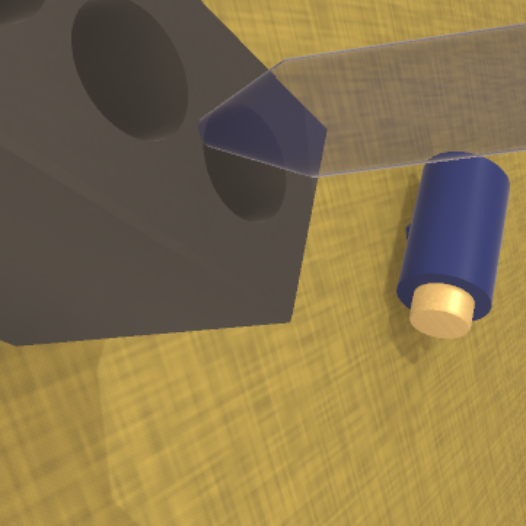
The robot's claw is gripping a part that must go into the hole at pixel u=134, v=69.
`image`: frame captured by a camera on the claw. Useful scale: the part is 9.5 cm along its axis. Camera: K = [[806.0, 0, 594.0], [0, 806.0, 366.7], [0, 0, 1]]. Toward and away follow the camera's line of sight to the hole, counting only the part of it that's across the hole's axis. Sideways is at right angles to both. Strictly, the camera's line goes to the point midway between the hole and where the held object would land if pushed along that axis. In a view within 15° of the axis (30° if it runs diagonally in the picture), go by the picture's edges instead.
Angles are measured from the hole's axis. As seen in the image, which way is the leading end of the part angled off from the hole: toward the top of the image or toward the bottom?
top

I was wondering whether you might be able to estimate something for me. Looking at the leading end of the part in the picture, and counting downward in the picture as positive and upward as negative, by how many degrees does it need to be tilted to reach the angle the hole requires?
+2°

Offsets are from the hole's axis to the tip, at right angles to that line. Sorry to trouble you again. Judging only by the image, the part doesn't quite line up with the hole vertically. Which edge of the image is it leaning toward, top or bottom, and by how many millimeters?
Bottom, 8 mm

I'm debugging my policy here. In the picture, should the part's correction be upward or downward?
Upward

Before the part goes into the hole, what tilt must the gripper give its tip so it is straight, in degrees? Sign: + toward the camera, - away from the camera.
-10°

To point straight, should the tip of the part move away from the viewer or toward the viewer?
away

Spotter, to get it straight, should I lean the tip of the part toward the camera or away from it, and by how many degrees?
Away from the camera, 10°
